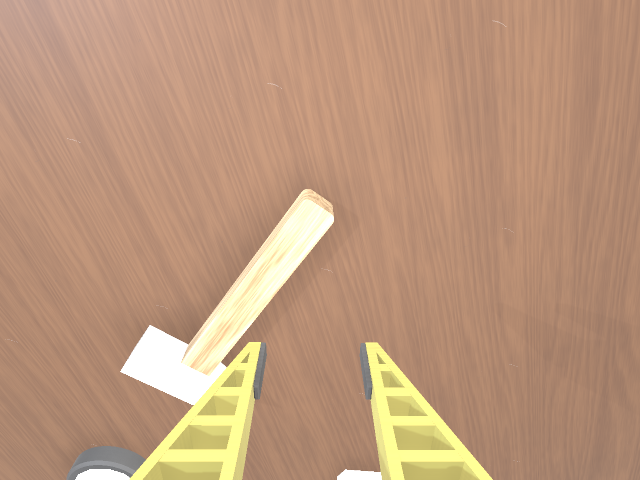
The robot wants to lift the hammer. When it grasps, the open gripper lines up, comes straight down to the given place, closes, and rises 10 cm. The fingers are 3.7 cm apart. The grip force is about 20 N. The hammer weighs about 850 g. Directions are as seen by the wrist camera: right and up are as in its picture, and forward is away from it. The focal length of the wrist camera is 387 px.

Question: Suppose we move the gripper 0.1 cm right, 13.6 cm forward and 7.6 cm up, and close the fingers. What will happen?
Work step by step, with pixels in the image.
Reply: Open fingertips: (292, 196) and (342, 196)
Their height above the table: 1.4 cm
Way in: clear.
The fingers overlap it by 1.0 cm from their tips.
They meet a corner or a slope.
That's too steep for friction to hold.
Answer: It slips out as the fingers close.
